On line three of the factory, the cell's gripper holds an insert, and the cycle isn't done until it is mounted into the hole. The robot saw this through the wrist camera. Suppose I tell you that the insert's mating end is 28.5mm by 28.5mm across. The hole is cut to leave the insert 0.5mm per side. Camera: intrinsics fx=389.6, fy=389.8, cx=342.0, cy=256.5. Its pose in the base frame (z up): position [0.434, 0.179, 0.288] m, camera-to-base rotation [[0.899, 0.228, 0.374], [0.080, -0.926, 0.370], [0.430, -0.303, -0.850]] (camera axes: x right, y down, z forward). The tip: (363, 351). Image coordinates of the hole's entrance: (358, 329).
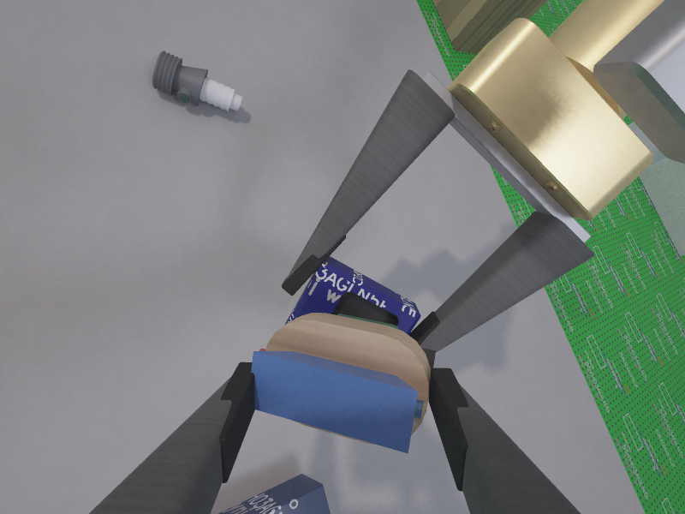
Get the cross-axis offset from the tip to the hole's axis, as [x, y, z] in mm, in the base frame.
[-1.8, 0.8, -0.1]
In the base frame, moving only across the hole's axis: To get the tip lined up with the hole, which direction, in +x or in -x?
-x
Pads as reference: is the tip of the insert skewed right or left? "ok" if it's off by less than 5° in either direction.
Right
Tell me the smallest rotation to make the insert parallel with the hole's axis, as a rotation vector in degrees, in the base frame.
[4, 13, 11]
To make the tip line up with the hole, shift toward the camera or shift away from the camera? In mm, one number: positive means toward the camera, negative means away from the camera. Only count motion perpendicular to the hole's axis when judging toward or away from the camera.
1.2
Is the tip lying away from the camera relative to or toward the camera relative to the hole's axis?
Away
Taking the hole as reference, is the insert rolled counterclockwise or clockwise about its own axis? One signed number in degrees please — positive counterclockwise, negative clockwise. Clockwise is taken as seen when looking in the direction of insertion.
23
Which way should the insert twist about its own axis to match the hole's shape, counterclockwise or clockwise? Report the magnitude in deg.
Clockwise, 23°
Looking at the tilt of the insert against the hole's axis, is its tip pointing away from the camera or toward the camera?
Away
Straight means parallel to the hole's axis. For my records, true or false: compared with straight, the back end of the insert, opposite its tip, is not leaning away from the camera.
True
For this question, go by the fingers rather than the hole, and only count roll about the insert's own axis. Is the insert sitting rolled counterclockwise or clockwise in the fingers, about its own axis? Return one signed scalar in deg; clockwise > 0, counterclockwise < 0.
6
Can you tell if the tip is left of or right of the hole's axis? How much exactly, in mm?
Right, 1.5 mm
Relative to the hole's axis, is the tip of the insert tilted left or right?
Right
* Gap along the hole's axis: 19.3 mm
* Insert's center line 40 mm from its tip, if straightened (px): (367, 410)
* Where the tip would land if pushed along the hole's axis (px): (361, 331)
